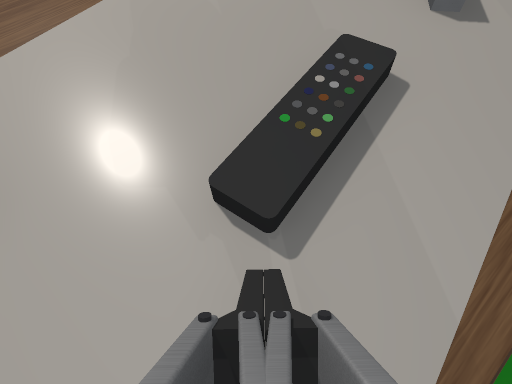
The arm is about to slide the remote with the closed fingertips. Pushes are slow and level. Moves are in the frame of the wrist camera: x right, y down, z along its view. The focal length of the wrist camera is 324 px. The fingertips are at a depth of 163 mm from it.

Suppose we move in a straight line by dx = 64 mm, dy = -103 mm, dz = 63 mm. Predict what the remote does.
It slides along with almost no turn.
